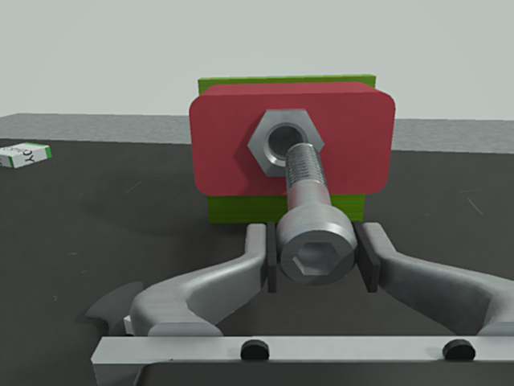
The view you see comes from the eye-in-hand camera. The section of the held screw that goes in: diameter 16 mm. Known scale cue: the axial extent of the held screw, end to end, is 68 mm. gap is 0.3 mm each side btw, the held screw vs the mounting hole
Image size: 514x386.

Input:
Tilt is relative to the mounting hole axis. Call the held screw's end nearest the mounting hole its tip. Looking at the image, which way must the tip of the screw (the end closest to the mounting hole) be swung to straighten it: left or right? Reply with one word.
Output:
left

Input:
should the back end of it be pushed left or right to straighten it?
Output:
right

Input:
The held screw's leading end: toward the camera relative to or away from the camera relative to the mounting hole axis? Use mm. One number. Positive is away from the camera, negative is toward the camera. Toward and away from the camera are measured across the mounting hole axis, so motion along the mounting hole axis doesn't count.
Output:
7.7

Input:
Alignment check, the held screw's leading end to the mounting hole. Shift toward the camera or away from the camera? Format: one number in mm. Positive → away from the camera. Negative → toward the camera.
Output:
-7.7

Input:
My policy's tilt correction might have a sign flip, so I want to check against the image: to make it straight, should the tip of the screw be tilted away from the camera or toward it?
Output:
The tip should be tilted away from the camera.

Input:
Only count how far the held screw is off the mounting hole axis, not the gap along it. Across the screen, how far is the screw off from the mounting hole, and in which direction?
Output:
5.7 mm to the right

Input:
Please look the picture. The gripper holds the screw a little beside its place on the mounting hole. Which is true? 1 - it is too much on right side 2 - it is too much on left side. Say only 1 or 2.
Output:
1

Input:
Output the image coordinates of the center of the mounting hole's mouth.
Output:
(285, 144)

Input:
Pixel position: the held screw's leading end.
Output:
(302, 158)

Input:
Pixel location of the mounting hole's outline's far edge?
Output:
(290, 161)

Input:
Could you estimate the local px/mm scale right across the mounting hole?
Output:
2.2

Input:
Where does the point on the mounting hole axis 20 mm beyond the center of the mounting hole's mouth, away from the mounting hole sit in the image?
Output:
(288, 157)

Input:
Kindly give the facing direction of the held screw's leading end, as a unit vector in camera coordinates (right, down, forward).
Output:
[0.04, -0.52, 0.86]

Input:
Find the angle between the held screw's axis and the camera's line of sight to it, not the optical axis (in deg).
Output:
26

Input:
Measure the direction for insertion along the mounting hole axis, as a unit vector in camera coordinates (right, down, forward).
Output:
[0.02, -0.38, 0.93]

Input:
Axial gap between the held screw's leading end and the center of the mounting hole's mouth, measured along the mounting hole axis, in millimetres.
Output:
1.6 mm

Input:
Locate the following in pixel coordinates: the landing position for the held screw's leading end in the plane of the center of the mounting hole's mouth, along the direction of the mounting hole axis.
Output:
(302, 157)

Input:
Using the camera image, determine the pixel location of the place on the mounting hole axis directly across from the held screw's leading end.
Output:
(285, 145)
